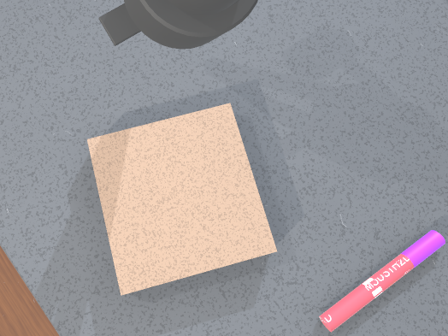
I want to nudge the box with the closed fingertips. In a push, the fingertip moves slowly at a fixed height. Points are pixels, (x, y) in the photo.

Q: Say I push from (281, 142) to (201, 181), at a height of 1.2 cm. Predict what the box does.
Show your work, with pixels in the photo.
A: In the photo, it goes mostly left.
The center of mass is at (178, 195).
The push's line passes through the center of mass.
Pushing left, through the center of mass, slides it with almost no turn.
Answer: It slides along with almost no turn.
